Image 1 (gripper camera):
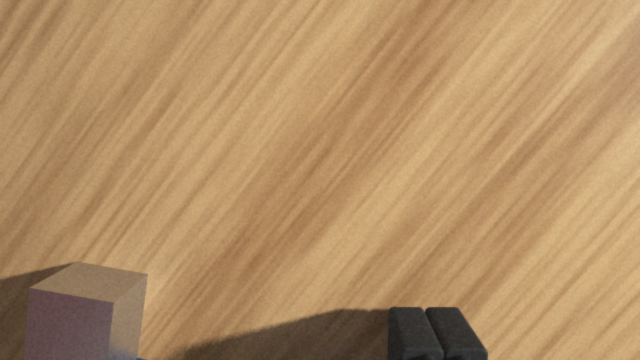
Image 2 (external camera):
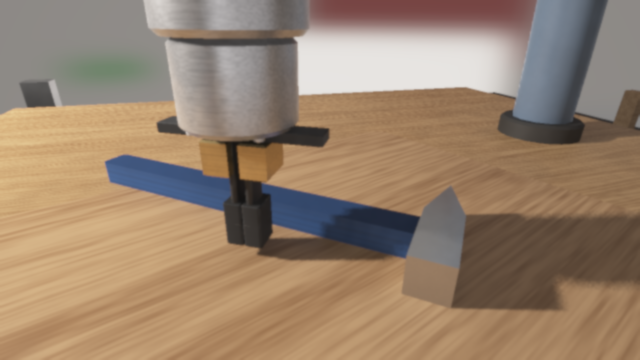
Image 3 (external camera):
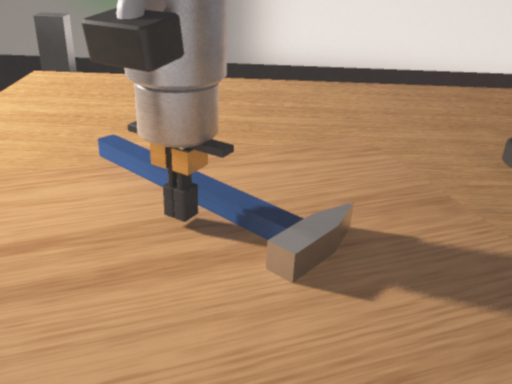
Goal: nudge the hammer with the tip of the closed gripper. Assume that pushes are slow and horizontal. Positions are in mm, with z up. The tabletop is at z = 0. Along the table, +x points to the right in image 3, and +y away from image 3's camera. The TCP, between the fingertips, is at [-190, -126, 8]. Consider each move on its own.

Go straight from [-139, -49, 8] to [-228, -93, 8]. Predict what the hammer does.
It slides, and turns counterclockwise by about 25° (seen from above).

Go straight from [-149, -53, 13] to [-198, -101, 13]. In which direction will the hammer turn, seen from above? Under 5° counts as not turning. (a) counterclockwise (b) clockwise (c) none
a

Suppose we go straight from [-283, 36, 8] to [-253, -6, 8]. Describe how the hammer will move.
It slides along with almost no turn.

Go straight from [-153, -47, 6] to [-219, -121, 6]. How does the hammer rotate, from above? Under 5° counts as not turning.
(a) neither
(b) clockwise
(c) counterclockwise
c

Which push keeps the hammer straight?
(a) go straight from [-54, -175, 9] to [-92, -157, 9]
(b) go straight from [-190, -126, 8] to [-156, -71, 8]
(a)

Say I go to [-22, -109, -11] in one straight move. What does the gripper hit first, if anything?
The hammer

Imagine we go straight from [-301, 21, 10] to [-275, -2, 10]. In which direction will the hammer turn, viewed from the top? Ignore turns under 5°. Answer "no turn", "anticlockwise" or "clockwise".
no turn

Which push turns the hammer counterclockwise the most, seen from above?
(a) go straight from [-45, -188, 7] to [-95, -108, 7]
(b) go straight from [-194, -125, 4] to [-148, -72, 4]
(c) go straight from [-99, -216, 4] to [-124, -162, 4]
(a)
